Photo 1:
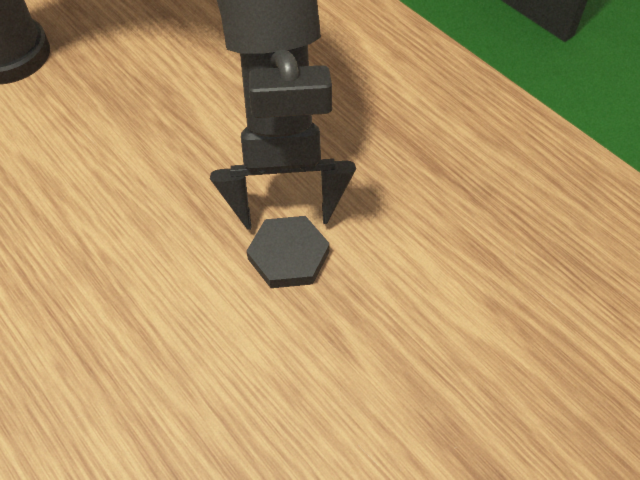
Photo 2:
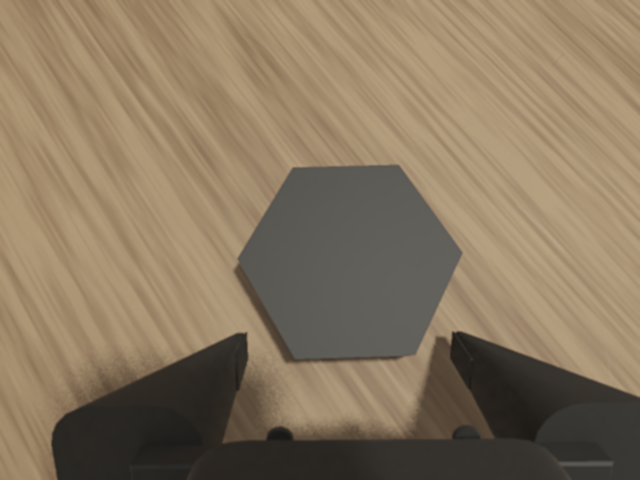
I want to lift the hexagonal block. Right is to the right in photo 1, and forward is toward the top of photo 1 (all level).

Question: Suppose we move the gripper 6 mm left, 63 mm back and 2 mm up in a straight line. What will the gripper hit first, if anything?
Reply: The hexagonal block
